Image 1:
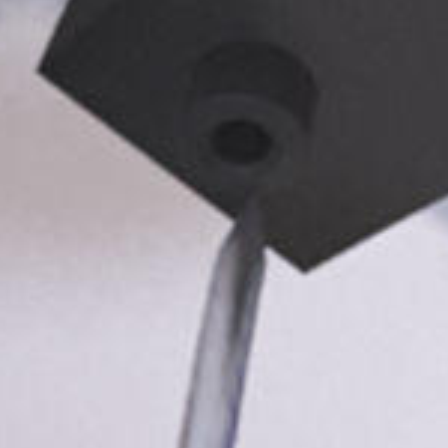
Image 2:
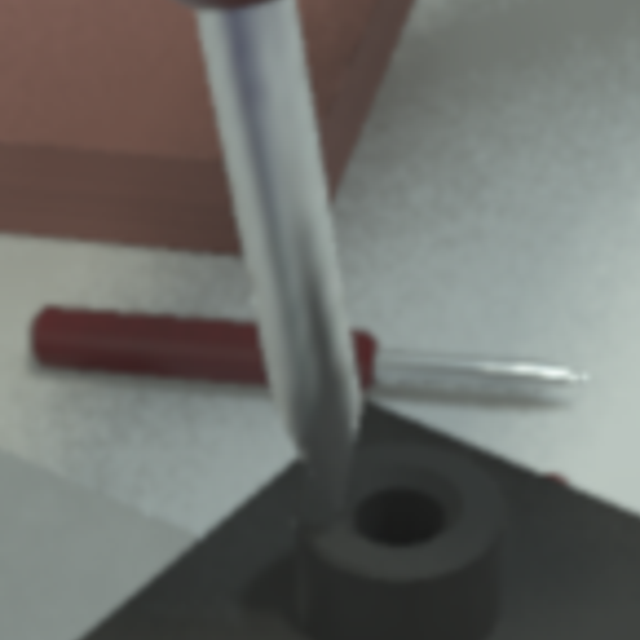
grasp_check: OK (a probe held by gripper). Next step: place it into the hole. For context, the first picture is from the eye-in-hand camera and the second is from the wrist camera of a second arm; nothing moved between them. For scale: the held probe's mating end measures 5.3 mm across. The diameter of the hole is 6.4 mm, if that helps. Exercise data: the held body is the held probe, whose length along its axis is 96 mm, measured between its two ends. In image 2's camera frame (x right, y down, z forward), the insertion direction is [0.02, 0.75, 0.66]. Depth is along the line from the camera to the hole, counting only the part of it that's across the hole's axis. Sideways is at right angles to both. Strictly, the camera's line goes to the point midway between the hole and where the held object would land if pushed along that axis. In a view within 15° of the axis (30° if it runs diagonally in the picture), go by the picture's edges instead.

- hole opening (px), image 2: [399, 504]
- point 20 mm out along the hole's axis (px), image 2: [399, 246]

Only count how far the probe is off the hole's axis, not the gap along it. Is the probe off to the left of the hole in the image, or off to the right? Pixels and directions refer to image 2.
It's off to the left.

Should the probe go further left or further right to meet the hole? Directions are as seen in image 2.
right
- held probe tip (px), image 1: [255, 196]
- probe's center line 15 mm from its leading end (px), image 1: [228, 321]
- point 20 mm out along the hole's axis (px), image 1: [209, 306]
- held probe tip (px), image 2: [336, 507]
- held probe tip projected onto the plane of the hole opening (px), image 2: [337, 530]

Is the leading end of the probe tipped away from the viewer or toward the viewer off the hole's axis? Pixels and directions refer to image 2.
toward

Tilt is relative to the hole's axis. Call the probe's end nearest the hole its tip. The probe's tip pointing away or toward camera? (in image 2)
toward

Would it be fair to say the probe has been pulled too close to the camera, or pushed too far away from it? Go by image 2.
pulled

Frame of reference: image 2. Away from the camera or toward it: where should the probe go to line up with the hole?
Away from it
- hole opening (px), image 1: [239, 150]
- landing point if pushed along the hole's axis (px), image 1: [257, 183]
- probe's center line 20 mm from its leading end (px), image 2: [287, 238]
